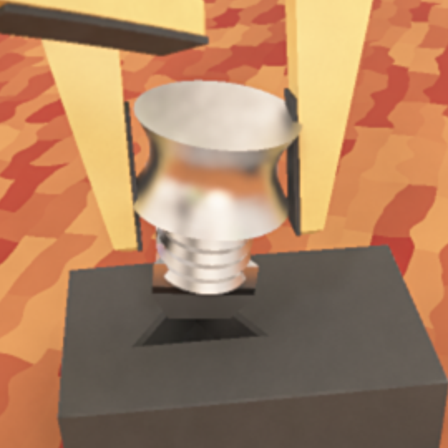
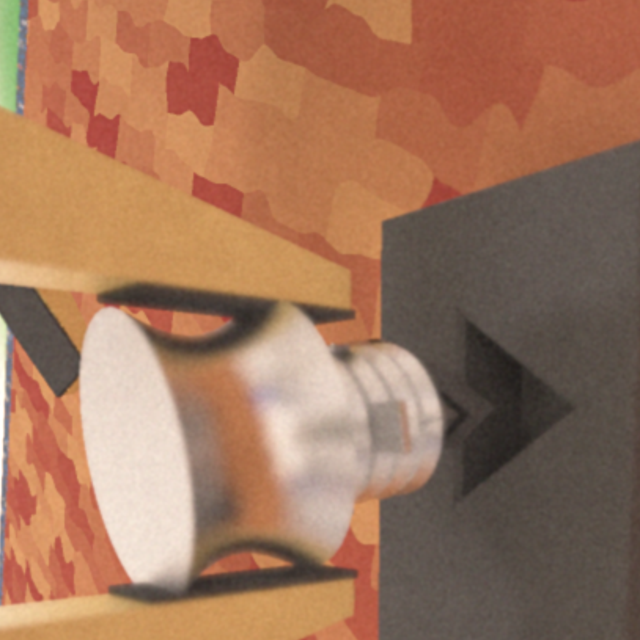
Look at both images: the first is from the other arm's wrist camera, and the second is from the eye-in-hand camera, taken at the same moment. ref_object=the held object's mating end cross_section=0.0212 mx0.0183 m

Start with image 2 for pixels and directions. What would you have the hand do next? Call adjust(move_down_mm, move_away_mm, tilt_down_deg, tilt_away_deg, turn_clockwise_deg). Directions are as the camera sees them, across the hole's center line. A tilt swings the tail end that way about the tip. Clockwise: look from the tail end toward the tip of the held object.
adjust(-0.1, -2.1, -8, 0, 2)
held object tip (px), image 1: (197, 308)
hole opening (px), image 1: (197, 318)
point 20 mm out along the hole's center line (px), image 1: (192, 240)
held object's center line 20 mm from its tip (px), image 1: (205, 227)
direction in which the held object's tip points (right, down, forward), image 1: [-0.13, 0.79, 0.60]
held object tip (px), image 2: (458, 409)
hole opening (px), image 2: (492, 409)
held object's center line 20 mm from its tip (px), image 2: (331, 428)
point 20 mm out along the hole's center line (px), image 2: (367, 405)
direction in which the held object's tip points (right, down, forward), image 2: [0.81, -0.20, 0.54]
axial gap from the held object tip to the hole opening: 4.1 mm
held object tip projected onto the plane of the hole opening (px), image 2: (482, 409)
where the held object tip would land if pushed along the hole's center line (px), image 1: (198, 323)

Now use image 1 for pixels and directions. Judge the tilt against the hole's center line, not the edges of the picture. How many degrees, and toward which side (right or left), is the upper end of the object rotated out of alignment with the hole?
8° to the right

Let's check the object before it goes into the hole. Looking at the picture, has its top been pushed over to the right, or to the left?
Right
